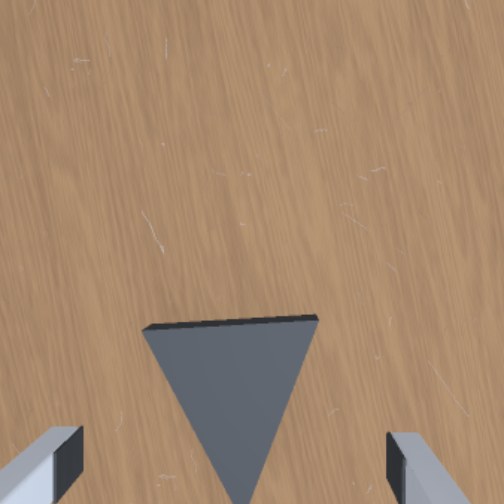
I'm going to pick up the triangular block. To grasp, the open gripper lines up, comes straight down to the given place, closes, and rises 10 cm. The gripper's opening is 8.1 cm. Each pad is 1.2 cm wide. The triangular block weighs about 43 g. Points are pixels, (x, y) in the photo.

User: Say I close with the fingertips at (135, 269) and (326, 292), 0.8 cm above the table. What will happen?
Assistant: The fingers miss it, and close on air.
